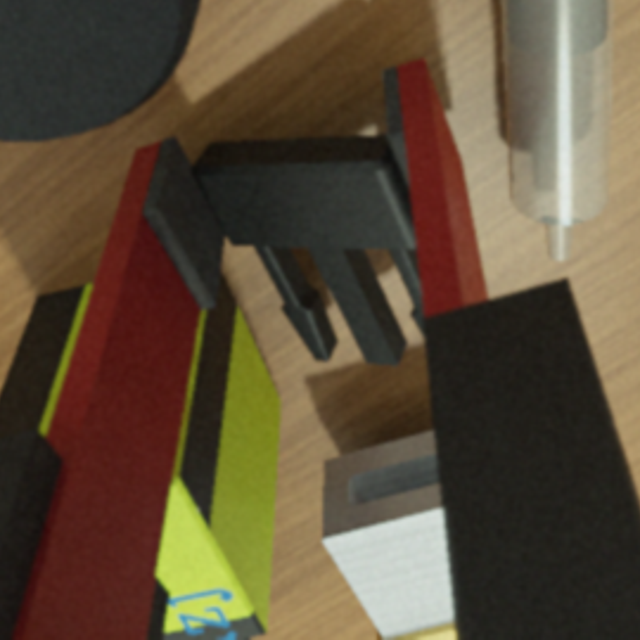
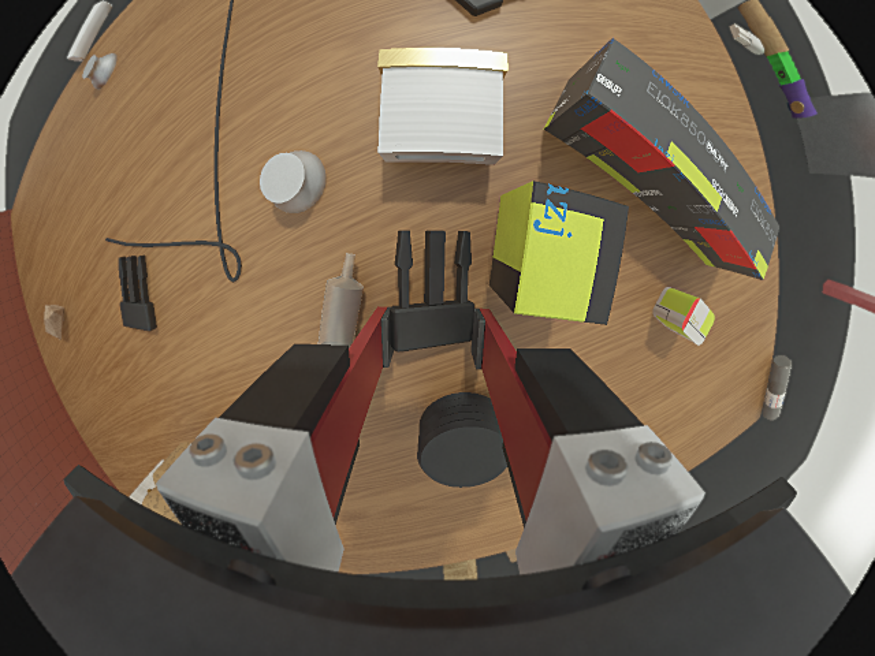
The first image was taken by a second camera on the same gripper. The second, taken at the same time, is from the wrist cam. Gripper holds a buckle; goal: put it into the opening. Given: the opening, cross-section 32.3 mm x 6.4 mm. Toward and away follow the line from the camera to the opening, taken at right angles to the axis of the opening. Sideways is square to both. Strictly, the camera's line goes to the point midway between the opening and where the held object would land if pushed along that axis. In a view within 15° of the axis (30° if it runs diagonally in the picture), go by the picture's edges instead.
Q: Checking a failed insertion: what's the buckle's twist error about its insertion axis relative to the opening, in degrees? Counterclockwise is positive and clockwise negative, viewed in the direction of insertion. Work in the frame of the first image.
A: -24°
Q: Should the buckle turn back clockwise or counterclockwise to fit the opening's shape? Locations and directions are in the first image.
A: counterclockwise
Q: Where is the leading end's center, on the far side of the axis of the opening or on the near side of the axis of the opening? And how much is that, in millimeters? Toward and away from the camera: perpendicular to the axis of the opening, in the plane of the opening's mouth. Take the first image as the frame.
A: 2.7 mm to the far side
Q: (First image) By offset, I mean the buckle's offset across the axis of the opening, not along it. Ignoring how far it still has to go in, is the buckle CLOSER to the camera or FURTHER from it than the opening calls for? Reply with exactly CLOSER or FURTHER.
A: FURTHER
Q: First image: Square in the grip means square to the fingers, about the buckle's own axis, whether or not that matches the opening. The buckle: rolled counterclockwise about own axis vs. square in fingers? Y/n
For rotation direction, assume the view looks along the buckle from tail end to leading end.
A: no
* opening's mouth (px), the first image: [431, 469]
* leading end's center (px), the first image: [388, 354]
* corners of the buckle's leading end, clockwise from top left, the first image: [325, 338], [466, 348], [458, 372], [313, 361]
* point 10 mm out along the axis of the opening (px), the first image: [414, 435]
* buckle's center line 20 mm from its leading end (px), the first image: [348, 273]
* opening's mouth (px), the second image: [440, 157]
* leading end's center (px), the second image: [435, 230]
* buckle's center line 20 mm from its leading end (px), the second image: [434, 282]
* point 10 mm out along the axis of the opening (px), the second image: [439, 183]
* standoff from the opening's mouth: 27.6 mm
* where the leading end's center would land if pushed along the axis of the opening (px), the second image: [437, 159]
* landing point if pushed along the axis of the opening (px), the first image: [436, 453]
